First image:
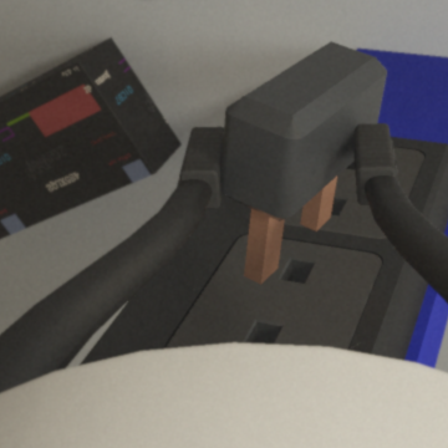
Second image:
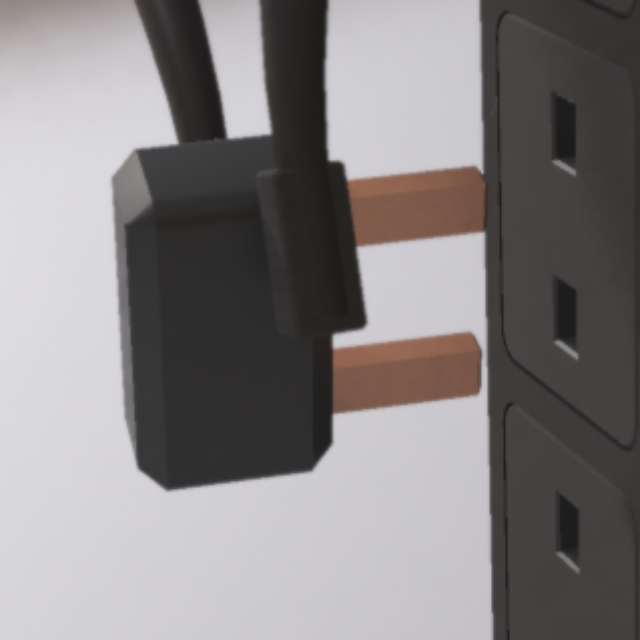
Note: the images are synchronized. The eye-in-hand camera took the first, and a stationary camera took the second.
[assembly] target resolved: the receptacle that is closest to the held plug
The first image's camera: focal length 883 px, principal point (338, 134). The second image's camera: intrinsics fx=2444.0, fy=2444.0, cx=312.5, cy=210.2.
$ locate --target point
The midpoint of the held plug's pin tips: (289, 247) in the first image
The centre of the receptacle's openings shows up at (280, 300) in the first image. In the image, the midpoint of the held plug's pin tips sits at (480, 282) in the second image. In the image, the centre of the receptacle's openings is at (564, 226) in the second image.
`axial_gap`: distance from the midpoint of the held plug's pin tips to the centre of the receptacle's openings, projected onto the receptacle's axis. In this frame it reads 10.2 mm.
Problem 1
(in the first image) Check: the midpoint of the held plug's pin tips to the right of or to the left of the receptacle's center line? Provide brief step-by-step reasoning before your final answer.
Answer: Leading end at (289, 247), receptacle at (280, 300)
Gap along the axis ≈ 10.2 mm
Pushed straight in, it lands at (291, 286)
Its miss has a component of 10.9 px to the right
Scale that way ≈ 4.71 px/mm
Offset = 10.9 / 4.71 = 2.3 mm
Answer: right
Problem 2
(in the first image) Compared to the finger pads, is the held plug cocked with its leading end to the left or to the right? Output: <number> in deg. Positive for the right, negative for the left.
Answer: -9
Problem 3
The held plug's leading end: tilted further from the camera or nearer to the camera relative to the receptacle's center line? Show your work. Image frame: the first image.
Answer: Leading end at (289, 247)
30 mm back along its center line: (306, 124)
If it were straight, that would be at (283, 120)
The difference has a component of 3.3 px nearer to the camera
At about 2.4 px/mm, that's 3.3 / 2.4 = 1.4 mm
Its tail end leans asin(1.4 / 30) = 3° that way, so its leading end points further from the camera
Answer: further
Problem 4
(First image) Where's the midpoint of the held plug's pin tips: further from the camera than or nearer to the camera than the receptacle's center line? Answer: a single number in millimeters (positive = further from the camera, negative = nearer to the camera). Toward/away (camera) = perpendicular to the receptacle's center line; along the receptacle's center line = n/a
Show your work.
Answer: The first image: leading end at (289, 247), receptacle at (280, 300)
The second image: leading end at (480, 282), receptacle at (564, 226)
Let g be the gap along the axis, d the offset away from the first image's camera, and s the offset to the right in the first image
s ≈ 2.3 mm
In the first image it looks 10.9 mm out along the axis: 0.78 g + 0.63 d = 10.9
In the second image it looks 4.7 mm across the axis (down is positive): 1.0 d = 4.7
Solving: g = 10.2 mm, d = 4.7 mm
Answer: 4.7
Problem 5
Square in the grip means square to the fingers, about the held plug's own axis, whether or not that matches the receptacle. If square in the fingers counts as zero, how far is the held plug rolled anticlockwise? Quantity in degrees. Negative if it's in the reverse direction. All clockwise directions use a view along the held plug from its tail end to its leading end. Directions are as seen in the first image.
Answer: -30
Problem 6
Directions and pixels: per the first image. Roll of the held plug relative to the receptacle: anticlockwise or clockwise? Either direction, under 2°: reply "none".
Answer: clockwise
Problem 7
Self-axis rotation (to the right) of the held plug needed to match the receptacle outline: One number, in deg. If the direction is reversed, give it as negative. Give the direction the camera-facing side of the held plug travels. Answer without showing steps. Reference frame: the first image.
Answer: 12
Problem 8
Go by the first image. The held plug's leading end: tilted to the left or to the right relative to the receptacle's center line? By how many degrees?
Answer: 9° left
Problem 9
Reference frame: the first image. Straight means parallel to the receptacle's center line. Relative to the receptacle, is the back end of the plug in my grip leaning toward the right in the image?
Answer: Yes
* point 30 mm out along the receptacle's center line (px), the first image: (274, 178)
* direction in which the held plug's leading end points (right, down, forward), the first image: [-0.14, 0.85, 0.50]
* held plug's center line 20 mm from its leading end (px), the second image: (307, 303)
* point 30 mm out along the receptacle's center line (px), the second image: (317, 266)
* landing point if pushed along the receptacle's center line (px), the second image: (562, 268)
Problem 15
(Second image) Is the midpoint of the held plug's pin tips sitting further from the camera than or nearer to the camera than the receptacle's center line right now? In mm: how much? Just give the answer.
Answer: 2.4 mm further
